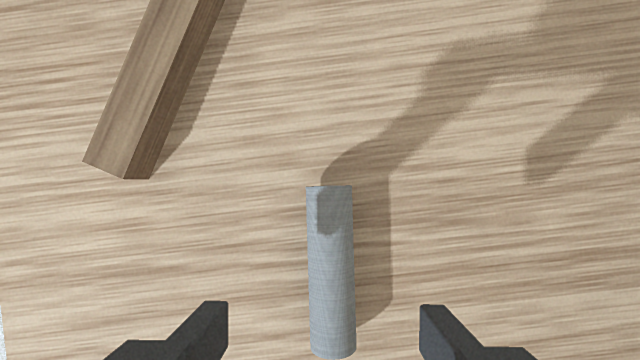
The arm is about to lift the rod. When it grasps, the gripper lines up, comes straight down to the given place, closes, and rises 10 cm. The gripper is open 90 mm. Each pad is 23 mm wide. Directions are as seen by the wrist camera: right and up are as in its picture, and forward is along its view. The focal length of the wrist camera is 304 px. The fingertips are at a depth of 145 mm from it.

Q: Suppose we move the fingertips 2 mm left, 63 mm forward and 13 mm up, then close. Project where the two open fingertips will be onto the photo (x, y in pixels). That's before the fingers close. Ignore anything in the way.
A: (253, 261) and (384, 263)

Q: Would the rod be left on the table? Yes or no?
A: No

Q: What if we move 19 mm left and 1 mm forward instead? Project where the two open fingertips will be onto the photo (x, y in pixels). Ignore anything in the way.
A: (190, 322) and (377, 326)

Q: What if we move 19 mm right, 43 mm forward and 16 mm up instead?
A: (280, 265) and (425, 267)

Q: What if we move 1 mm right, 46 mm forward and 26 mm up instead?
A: (251, 248) and (395, 250)

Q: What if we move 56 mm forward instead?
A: (254, 283) and (390, 285)

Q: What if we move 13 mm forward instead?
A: (236, 312) and (410, 315)

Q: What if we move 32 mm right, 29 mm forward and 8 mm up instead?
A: (300, 286) and (458, 289)
